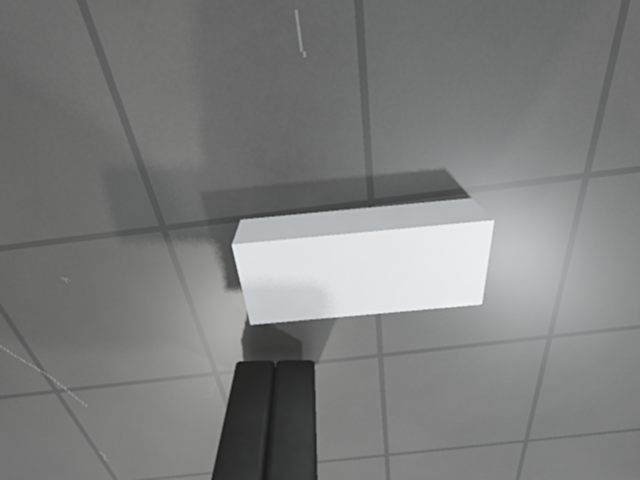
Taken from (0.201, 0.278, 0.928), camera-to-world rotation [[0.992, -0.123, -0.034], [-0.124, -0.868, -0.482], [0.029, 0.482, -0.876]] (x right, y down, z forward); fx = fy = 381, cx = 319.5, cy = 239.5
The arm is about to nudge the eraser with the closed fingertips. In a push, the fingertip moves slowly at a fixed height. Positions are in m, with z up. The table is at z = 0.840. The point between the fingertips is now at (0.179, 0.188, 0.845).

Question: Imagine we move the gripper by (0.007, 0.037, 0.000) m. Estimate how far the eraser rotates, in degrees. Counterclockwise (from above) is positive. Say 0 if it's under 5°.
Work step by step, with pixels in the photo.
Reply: The push goes from (276, 373) to (275, 271).
In the photo, it goes mostly up.
The center of mass is at (360, 261).
The push's line passes left of the center of mass.
Pushing up, left of the center of mass, turns it clockwise.
Answer: -24

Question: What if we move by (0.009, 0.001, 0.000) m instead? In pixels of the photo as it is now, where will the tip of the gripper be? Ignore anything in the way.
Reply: (303, 367)
